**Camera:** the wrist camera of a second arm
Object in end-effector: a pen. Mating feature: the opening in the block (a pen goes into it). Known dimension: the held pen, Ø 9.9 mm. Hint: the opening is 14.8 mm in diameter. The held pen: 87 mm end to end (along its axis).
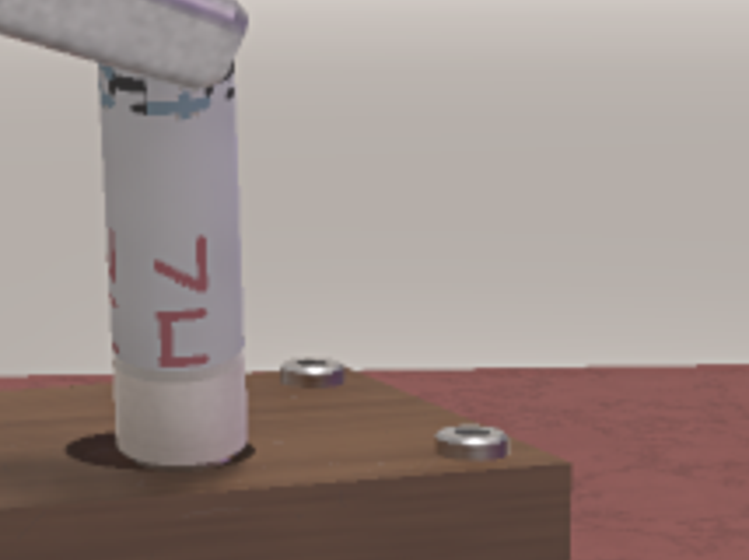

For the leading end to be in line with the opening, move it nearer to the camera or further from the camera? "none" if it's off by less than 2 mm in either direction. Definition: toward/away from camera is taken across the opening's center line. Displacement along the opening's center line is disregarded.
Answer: Further

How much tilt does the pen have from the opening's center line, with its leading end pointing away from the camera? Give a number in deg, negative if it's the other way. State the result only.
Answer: 11

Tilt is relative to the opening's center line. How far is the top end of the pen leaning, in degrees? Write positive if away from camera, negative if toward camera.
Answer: -11°

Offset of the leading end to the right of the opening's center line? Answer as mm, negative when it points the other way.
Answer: 2

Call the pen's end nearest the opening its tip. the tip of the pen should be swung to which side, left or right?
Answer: left

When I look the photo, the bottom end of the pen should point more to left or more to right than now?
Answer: left
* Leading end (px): [182, 450]
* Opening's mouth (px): [159, 449]
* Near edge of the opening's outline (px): [159, 470]
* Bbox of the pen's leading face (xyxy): [130, 430, 234, 472]
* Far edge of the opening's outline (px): [159, 429]
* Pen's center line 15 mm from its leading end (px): [174, 267]
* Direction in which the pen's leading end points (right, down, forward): [0.09, 0.93, 0.36]
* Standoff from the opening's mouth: 1 mm
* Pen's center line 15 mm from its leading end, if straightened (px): [182, 256]
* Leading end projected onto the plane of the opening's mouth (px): [182, 463]
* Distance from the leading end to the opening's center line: 5 mm
